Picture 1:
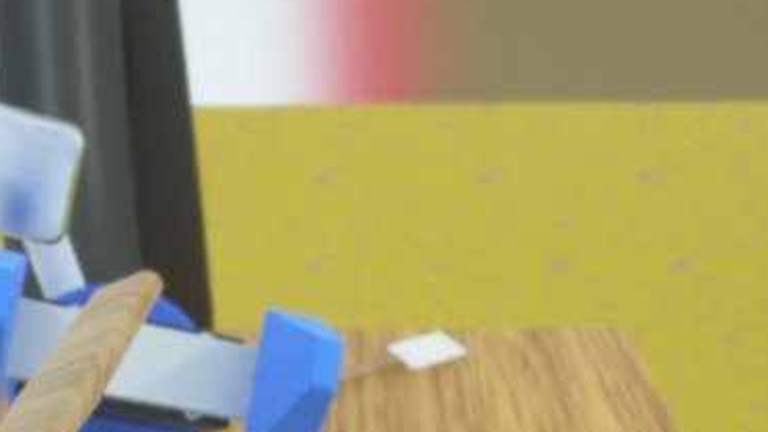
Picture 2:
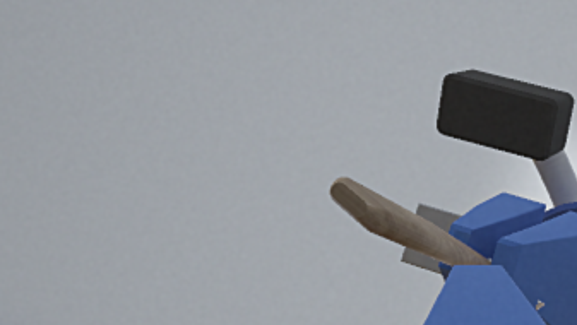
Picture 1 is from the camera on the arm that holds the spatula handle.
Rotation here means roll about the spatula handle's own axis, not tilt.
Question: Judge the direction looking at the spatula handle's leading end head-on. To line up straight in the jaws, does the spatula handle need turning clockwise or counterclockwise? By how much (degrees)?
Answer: counterclockwise, 21.7°

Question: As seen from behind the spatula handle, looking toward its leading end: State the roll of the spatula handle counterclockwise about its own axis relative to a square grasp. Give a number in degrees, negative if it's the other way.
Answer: 21.7

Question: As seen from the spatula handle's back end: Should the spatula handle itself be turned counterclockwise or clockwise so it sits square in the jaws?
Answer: clockwise

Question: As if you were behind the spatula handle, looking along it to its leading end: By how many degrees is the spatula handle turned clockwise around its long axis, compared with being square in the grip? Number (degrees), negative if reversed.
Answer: -21.7
